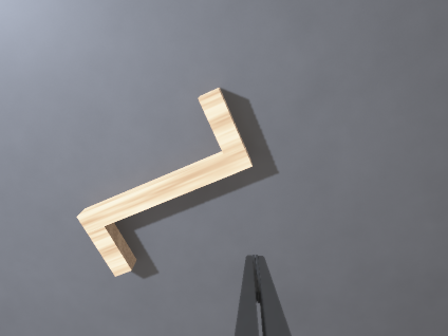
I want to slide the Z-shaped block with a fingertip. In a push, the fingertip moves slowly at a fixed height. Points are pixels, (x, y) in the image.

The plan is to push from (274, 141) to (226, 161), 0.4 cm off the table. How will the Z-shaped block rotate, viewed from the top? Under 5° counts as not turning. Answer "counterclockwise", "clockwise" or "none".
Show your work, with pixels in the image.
In the image, it goes mostly left.
The center of mass is at (163, 188).
The push's line passes through the center of mass.
Pushing left, through the center of mass, slides it with almost no turn.
Answer: none
